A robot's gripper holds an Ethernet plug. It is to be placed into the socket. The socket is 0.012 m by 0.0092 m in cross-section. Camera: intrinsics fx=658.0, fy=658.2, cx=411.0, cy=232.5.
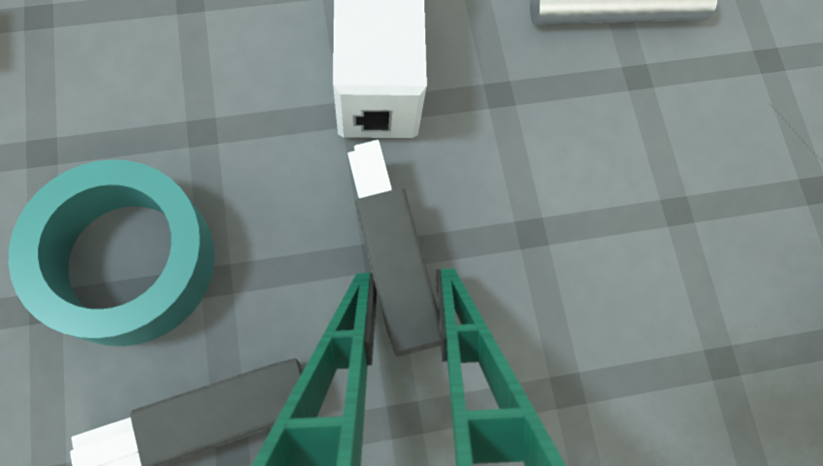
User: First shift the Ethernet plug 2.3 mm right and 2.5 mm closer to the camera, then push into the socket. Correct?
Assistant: No. Swing the Ethernet plug's rear end 13.3° left, pivoting on its tip. Turn it 5.7° clockwise, as seen from its rear end. Then make that move, and guide it straight in.
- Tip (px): (368, 151)
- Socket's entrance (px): (376, 120)
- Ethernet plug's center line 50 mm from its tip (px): (413, 326)
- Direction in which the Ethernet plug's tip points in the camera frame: [-0.25, -0.93, 0.27]
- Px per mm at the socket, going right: 3.6
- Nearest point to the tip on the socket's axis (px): (376, 147)
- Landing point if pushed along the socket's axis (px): (368, 124)
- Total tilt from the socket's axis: 13.3°
